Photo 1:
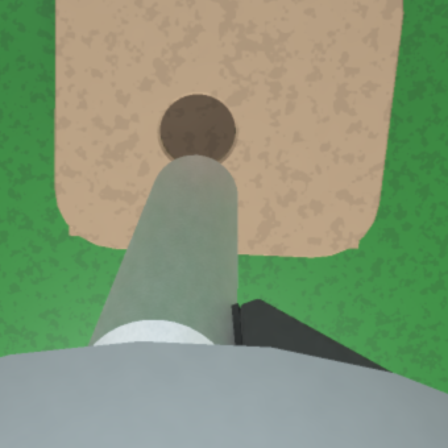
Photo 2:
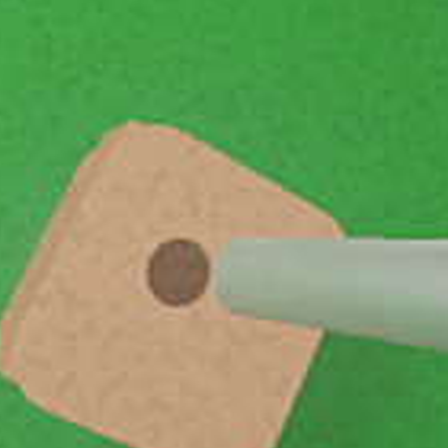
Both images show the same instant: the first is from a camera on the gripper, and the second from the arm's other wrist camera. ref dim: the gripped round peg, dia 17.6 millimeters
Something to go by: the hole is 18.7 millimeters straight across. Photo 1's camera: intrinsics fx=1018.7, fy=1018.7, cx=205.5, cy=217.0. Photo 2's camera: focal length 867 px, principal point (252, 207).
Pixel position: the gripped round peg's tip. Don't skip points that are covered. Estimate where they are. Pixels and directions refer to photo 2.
(242, 276)
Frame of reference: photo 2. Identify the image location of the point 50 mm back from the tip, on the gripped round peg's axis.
(384, 289)
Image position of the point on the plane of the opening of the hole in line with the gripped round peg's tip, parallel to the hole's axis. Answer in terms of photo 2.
(182, 269)
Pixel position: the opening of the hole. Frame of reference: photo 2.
(181, 273)
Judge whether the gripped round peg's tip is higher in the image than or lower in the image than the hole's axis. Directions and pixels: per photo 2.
higher
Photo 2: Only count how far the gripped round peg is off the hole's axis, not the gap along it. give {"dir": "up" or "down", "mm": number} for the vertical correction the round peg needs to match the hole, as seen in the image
{"dir": "down", "mm": 1}
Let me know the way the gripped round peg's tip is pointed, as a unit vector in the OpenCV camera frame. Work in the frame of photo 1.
[0.03, -0.24, 0.97]
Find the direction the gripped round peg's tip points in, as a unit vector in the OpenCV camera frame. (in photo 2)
[-0.51, 0.02, 0.86]
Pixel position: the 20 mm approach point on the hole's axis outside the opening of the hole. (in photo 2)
(205, 276)
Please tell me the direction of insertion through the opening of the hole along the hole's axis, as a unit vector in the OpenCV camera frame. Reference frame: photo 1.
[-0.02, -0.36, 0.93]
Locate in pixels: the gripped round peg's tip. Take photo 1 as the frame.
(195, 195)
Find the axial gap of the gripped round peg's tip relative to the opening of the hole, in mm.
45 mm
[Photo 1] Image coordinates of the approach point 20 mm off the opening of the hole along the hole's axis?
(199, 157)
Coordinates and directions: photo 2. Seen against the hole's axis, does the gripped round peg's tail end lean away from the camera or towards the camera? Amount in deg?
away, 8 deg
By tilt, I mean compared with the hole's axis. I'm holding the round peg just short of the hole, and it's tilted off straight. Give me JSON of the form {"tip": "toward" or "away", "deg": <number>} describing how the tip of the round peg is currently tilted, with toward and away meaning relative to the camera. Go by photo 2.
{"tip": "toward", "deg": 8}
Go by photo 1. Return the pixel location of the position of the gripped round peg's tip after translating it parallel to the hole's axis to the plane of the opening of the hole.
(193, 132)
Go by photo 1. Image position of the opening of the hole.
(197, 131)
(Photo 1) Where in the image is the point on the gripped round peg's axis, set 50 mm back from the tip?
(181, 264)
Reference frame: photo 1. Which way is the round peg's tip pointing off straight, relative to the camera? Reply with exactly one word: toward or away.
away
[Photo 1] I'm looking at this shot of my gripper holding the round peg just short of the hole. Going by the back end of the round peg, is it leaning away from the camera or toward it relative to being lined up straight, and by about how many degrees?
Toward the camera, 8°
